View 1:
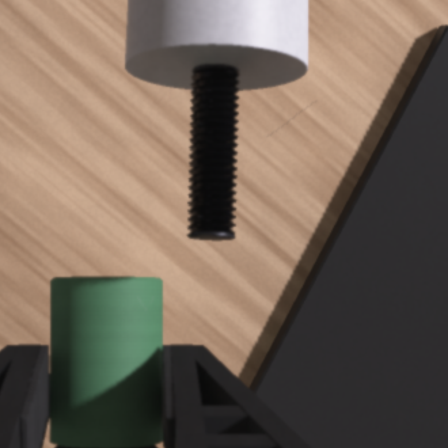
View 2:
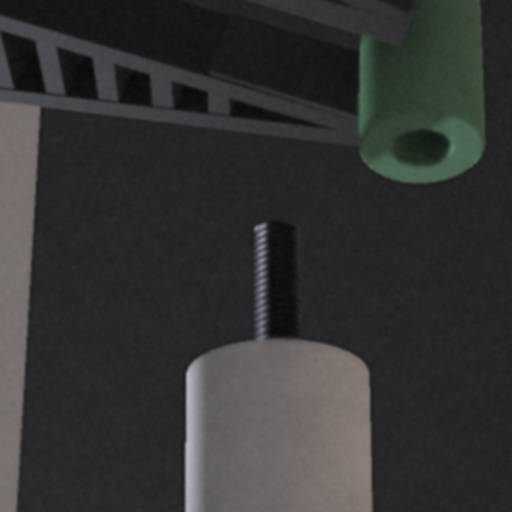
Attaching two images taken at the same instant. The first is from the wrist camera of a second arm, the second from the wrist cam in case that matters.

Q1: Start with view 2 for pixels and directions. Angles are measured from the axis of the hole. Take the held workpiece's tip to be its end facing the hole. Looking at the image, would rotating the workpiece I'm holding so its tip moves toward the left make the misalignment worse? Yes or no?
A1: Yes

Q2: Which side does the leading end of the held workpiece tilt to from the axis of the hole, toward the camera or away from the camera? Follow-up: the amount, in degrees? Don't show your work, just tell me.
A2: toward, 2 degrees

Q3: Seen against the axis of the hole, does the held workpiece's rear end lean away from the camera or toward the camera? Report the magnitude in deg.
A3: away, 2 degrees

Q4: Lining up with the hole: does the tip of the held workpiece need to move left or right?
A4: right

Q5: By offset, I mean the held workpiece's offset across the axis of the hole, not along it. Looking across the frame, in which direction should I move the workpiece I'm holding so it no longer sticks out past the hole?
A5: To the right.

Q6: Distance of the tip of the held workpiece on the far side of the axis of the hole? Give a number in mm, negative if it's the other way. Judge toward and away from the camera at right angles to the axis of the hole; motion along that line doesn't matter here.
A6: 11.5
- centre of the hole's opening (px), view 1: (106, 277)
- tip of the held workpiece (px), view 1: (211, 238)
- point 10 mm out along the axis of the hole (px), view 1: (106, 203)
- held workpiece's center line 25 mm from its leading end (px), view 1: (216, 33)
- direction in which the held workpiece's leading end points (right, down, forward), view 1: [-0.04, 0.99, -0.12]
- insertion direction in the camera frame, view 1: [0.00, 1.00, -0.08]
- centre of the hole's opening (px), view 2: (421, 148)
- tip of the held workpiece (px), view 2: (277, 229)
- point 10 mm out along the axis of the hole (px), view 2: (422, 220)
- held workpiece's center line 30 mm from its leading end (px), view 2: (278, 450)
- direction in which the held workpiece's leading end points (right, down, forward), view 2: [-0.01, -0.94, 0.34]
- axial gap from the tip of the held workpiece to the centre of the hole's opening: 4.3 mm
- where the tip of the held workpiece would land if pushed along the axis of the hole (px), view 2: (278, 200)
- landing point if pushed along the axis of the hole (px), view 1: (211, 274)
